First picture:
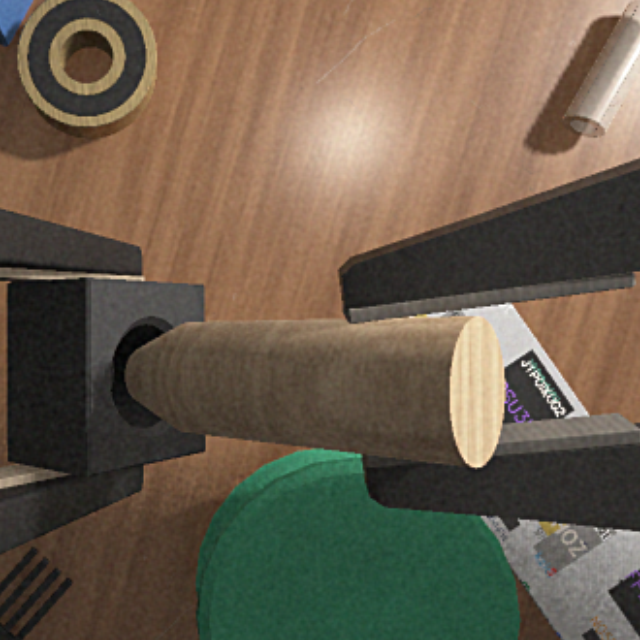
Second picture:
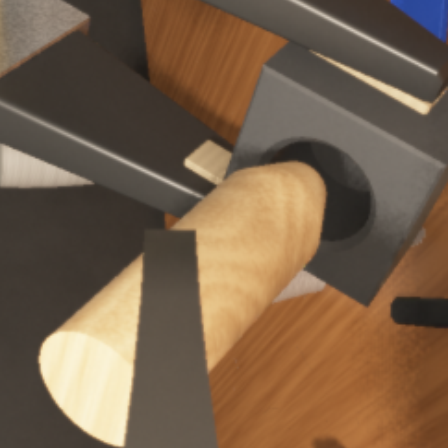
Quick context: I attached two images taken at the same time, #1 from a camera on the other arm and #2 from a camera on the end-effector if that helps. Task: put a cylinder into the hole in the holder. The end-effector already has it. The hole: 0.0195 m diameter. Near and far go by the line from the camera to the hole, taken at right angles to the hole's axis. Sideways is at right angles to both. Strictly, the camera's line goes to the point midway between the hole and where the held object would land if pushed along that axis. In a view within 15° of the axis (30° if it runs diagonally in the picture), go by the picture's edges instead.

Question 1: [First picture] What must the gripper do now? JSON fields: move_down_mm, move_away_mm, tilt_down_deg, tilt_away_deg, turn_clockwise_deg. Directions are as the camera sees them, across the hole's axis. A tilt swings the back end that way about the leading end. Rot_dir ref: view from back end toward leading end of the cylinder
{"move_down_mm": 0.2, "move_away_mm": 2.8, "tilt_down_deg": 0, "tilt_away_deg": 2, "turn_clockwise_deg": 0}
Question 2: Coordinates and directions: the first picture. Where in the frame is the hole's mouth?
(152, 376)
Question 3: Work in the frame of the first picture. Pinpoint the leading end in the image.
(144, 374)
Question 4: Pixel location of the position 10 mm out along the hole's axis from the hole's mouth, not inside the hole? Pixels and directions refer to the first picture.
(194, 379)
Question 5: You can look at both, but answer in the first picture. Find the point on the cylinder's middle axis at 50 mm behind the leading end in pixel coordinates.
(415, 388)
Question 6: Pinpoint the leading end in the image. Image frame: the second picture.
(299, 188)
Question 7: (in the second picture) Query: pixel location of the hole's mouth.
(313, 196)
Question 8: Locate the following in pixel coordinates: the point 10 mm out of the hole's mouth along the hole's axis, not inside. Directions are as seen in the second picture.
(287, 226)
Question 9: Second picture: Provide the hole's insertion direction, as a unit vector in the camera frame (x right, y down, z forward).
[0.52, -0.57, 0.64]
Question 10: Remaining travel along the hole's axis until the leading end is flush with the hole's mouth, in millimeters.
0.5 mm
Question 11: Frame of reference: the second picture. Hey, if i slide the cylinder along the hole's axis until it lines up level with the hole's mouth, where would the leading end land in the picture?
(300, 186)
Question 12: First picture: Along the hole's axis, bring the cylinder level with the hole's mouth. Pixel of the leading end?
(142, 374)
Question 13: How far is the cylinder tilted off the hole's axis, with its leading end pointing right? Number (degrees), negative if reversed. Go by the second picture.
2
